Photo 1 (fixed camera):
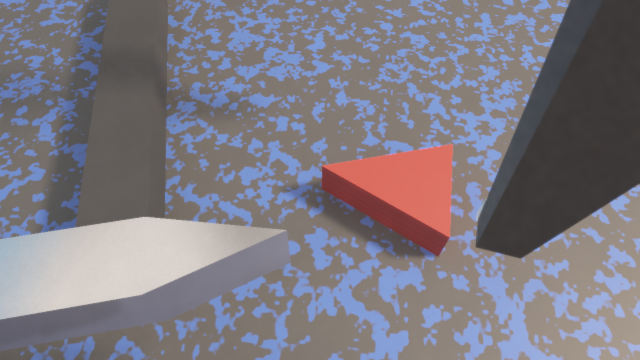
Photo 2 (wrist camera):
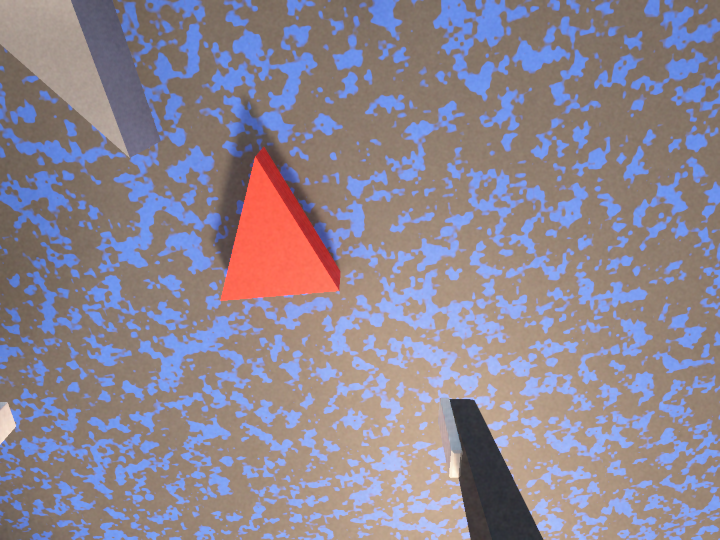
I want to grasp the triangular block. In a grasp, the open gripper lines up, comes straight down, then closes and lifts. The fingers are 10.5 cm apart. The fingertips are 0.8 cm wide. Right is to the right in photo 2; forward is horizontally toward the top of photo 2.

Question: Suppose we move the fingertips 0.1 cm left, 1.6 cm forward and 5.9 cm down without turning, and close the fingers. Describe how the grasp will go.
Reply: The fingers miss it, and close on air.

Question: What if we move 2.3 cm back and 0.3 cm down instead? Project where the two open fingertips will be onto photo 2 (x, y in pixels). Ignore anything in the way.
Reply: (42, 474) and (431, 471)
